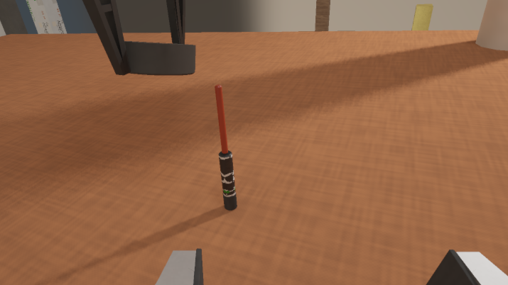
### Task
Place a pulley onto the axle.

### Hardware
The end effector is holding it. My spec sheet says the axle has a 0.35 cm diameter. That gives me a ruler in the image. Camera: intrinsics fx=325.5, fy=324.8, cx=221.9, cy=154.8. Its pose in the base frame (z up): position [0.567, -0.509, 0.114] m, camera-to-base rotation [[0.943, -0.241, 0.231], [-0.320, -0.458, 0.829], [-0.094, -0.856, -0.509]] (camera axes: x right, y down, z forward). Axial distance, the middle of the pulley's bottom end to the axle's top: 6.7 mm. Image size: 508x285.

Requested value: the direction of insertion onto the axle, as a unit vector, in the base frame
[0.00, 0.00, -1.00]
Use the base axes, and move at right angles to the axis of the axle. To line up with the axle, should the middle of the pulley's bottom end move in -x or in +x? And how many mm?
+x, 26 mm
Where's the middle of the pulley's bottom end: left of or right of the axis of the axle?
Left
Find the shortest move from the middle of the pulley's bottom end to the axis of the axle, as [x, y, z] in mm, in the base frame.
[26.0, -19.5, 0.0]
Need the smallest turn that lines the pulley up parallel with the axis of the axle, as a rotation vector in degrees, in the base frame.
[8, -12, 0]
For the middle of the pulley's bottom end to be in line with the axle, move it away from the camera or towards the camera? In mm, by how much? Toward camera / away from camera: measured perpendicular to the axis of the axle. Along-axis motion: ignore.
Towards, 14 mm
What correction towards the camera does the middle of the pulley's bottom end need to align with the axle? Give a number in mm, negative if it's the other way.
14
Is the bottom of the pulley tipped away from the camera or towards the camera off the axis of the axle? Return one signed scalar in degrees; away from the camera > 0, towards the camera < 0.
-10
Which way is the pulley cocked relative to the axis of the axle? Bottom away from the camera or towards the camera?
Towards
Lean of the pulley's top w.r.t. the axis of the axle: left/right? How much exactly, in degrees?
Right, 10 degrees
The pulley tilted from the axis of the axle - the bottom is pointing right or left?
Left
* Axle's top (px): (218, 85)
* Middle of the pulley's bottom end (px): (156, 71)
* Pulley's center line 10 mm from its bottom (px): (156, 51)
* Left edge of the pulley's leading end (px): (116, 69)
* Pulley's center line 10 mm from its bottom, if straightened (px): (152, 51)
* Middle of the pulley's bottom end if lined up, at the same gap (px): (216, 71)
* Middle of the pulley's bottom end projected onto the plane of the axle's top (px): (159, 84)
